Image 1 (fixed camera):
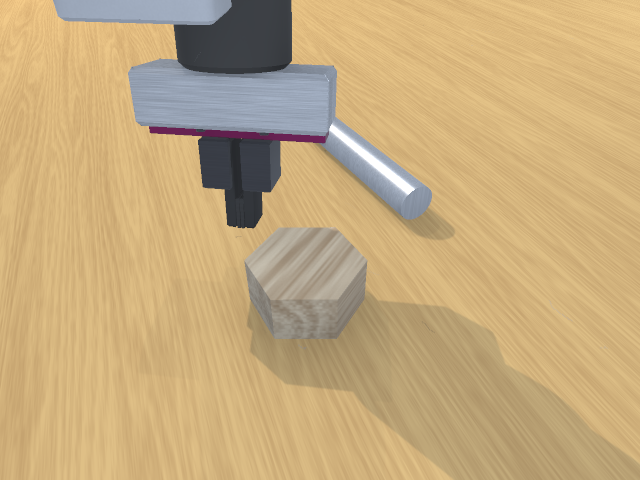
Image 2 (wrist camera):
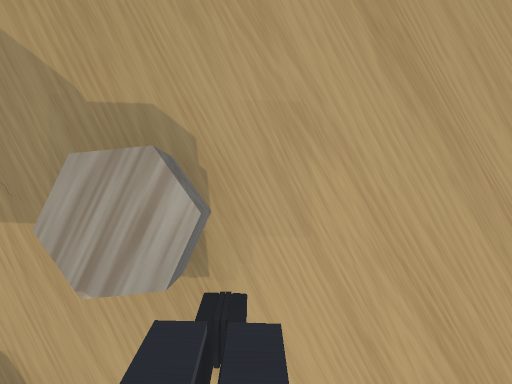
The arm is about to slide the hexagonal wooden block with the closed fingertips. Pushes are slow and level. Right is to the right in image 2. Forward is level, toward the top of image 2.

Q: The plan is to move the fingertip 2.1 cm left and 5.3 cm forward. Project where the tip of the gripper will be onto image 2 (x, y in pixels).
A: (173, 180)

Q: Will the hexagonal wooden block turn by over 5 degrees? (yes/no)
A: yes

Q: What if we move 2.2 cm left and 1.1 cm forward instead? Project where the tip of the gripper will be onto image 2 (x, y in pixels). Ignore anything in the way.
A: (170, 285)
